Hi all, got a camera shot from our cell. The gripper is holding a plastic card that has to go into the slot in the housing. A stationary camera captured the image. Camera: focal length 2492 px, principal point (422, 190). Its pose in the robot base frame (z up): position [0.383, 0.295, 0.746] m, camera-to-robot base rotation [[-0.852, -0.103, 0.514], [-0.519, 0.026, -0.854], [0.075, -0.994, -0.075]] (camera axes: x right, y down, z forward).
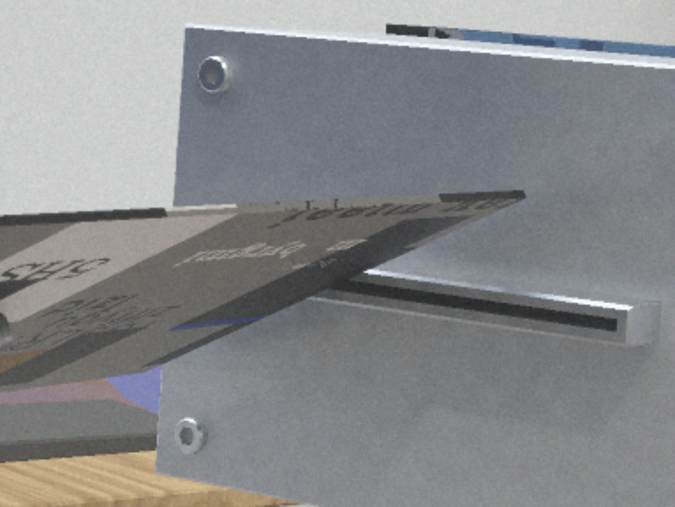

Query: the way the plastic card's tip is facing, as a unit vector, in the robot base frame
[0.00, -1.00, 0.00]
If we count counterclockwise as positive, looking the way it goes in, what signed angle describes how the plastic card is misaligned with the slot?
28°
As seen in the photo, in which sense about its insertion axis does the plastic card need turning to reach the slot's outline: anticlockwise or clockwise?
clockwise
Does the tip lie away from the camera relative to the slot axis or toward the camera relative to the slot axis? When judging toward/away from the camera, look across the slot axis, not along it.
Away
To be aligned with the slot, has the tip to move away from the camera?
No
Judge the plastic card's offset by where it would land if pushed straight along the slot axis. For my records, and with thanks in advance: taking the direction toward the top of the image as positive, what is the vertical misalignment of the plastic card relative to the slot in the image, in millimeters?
+1.5 mm
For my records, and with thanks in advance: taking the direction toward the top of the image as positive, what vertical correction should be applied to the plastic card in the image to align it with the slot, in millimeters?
-1.5 mm
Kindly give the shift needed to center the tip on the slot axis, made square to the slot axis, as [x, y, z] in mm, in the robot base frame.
[-8.2, 0.0, 0.3]
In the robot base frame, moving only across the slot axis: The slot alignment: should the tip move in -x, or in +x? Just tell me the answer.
-x
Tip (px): (325, 285)
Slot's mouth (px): (390, 292)
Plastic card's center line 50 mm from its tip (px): (23, 316)
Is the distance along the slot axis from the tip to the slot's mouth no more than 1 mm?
Yes
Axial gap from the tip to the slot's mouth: 0.2 mm
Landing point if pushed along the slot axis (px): (326, 285)
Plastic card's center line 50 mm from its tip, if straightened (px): (25, 317)
